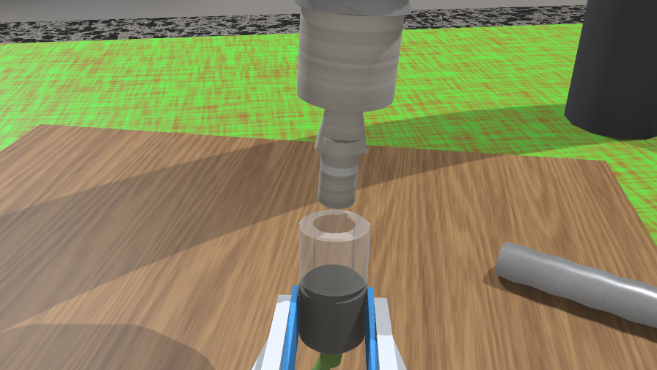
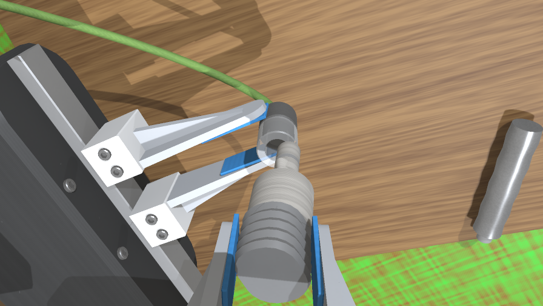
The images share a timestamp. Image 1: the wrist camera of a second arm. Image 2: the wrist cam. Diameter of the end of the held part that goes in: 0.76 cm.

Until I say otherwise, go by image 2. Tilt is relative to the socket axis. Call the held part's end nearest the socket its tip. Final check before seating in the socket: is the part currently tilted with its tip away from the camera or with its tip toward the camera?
It is tilted with its tip 6° toward the camera.
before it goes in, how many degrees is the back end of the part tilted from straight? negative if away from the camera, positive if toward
-6°
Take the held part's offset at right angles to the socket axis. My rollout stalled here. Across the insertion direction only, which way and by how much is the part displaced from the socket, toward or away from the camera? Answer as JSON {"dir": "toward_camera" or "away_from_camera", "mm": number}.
{"dir": "toward_camera", "mm": 2}
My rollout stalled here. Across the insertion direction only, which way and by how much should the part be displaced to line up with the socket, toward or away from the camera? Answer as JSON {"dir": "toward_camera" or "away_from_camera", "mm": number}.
{"dir": "away_from_camera", "mm": 2}
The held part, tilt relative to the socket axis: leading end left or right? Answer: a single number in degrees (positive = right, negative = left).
4
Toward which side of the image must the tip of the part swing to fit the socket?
Left
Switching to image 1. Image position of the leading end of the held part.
(336, 199)
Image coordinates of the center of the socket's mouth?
(334, 223)
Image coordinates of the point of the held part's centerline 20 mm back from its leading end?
(344, 106)
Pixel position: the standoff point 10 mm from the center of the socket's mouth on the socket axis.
(335, 176)
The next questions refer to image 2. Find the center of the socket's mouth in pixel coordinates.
(277, 150)
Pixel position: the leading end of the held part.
(288, 150)
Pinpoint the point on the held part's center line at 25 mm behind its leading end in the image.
(282, 199)
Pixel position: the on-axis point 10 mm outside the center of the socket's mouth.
(276, 165)
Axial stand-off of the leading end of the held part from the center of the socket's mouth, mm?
3 mm
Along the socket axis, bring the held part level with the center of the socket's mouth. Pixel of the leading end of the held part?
(288, 146)
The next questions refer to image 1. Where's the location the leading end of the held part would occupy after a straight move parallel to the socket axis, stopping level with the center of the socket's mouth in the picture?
(335, 214)
